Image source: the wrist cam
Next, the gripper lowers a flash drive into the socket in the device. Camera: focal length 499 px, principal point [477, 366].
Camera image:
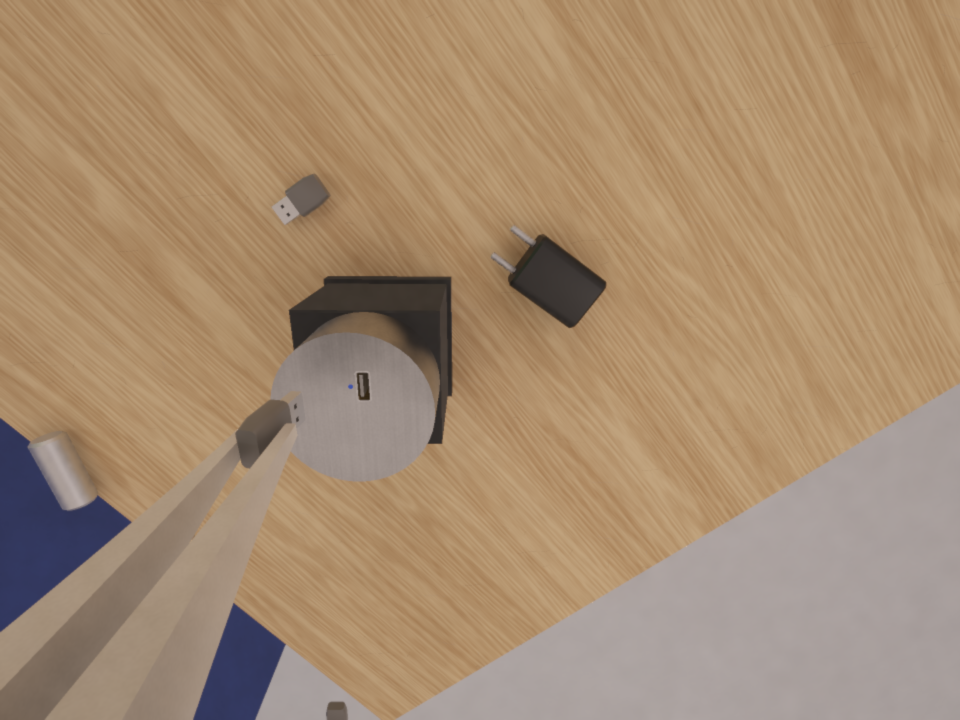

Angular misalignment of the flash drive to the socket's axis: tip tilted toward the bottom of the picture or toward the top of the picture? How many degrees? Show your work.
Tip at [298, 405]
30 mm back along its center line: [251, 447]
If it were straight, that would be at [267, 444]
The difference has a component of 3.9 px toward the bottom of the picture
At about 2.81 px/mm, that's 3.9 / 2.81 = 1.4 mm
Its rear end leans asin(1.4 / 30) = 3° that way, so its tip points toward the top of the picture
So: up, 3 degrees
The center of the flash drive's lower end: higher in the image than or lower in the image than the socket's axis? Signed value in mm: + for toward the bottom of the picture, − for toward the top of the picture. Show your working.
Tip at [298, 405], socket at [363, 386]
Gap along the axis ≈ 21.8 mm
Pushed straight in, it lands at [315, 383]
Its miss has a component of 3.1 px toward the top of the picture
Scale that way ≈ 2.23 px/mm
Offset = 3.1 / 2.23 = 1.4 mm
So: -1.4
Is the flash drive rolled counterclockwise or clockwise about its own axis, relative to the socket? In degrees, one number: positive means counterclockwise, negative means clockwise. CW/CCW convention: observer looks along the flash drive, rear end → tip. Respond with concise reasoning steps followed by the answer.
Across its tip, its midline runs from [296, 391] to [300, 419]
Matched to the socket, that would run from [296, 391] to [300, 419]
So it's rolled about 0°
So: 0
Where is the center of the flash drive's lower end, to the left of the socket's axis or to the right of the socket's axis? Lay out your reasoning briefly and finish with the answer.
Tip at [298, 405], socket at [363, 386]
Gap along the axis ≈ 21.8 mm
Pushed straight in, it lands at [315, 383]
Its miss has a component of 47.5 px left
Scale that way ≈ 2.4 px/mm
Offset = 47.5 / 2.4 = 19.8 mm
So: left
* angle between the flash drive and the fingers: 11 degrees
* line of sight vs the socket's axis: 25 degrees
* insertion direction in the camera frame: [-0.01, -0.34, 0.94]
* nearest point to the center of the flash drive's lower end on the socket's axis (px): [351, 408]
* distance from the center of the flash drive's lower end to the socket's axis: 19.8 mm
